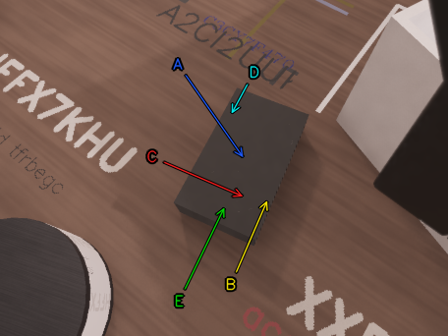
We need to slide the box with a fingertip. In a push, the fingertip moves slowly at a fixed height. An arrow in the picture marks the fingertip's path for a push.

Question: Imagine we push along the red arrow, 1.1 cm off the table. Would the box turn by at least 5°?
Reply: Yes.
